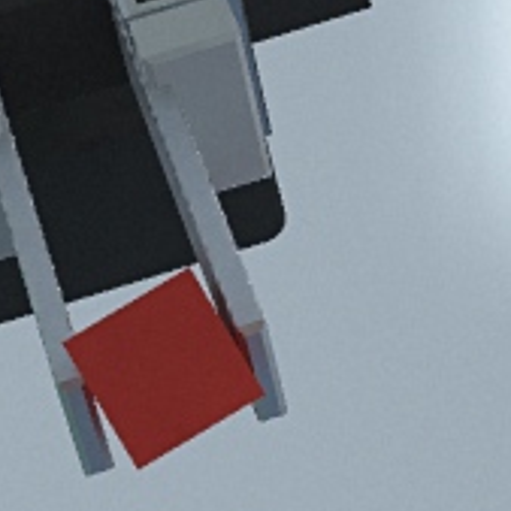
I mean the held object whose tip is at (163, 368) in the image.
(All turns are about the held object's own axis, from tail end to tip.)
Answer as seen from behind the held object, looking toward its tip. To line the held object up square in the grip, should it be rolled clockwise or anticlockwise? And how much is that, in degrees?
anticlockwise, 13.5 deg
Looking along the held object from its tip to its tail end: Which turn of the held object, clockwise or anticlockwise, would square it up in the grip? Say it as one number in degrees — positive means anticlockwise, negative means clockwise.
-13.5
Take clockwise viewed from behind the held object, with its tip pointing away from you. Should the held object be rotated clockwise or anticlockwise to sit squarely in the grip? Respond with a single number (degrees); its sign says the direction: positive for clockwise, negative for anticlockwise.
-13.5
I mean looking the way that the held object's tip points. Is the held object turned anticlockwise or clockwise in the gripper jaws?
clockwise
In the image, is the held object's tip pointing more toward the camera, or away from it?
toward
